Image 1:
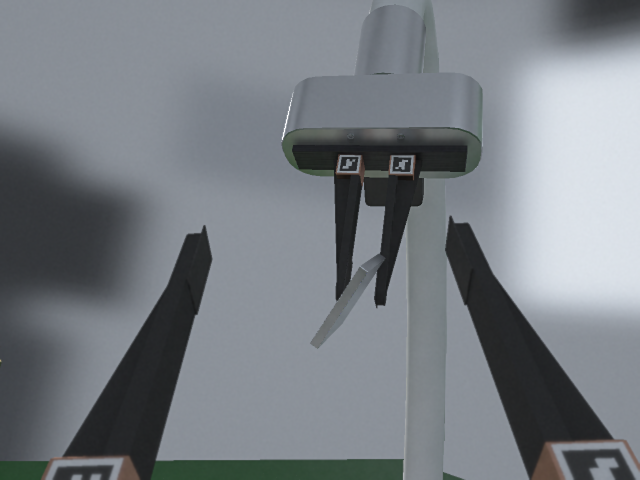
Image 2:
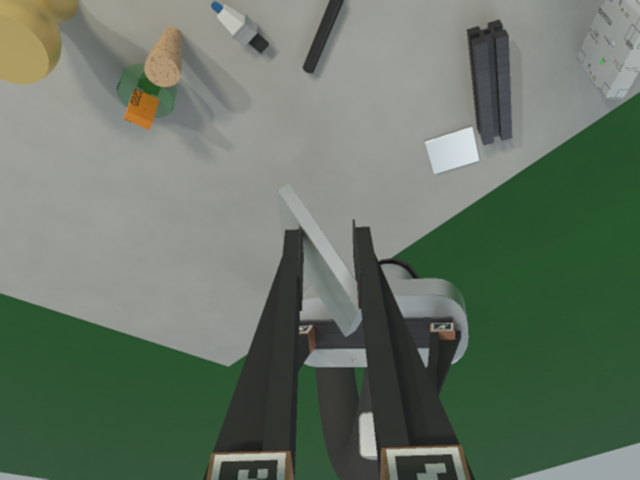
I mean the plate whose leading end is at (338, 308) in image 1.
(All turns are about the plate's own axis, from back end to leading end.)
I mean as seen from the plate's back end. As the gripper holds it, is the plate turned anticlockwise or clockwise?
Anticlockwise

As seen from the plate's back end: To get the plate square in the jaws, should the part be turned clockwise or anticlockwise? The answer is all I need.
Clockwise

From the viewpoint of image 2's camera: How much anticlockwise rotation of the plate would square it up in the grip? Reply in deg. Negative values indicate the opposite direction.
-31
